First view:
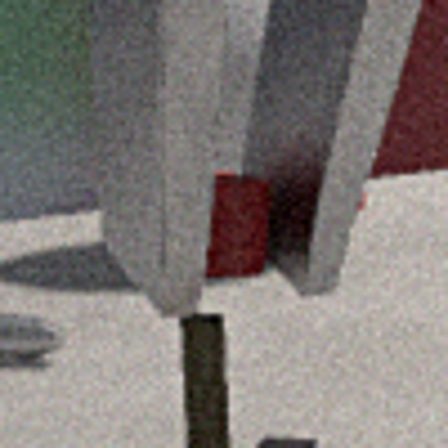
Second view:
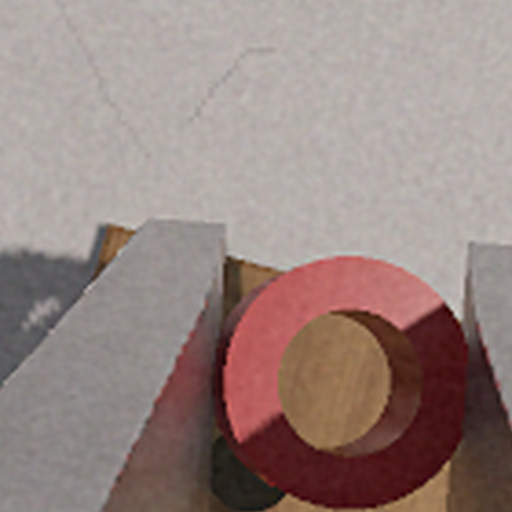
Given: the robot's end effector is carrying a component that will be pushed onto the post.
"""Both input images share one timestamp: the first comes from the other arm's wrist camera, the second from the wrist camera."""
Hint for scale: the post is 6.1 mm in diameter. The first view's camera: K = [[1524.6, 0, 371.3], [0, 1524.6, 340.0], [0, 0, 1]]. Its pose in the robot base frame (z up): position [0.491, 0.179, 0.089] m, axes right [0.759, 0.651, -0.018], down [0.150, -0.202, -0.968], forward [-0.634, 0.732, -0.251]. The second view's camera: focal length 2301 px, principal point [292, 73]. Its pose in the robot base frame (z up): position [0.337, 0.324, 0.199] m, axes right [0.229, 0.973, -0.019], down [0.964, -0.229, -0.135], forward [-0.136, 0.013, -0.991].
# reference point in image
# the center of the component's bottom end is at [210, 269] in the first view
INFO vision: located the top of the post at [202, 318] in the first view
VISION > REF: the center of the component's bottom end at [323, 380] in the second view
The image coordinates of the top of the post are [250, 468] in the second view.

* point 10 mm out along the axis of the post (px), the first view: [198, 246]
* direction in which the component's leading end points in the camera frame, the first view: [-0.09, 0.98, 0.19]
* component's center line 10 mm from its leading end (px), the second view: [343, 381]
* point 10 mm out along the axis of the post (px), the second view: [244, 473]
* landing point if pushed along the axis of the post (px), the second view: [324, 380]
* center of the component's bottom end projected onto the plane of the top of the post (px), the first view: [212, 305]
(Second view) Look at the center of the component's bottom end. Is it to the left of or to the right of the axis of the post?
right
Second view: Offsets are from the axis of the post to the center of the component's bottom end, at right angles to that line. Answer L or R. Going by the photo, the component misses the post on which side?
R
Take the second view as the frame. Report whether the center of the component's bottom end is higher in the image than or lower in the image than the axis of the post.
higher
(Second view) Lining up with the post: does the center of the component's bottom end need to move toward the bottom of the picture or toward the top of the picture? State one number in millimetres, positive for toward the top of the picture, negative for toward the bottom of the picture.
-6
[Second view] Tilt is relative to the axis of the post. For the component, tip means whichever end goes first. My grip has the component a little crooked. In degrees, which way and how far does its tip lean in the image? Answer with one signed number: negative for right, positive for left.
7°
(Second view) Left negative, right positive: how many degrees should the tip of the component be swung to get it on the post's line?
7°
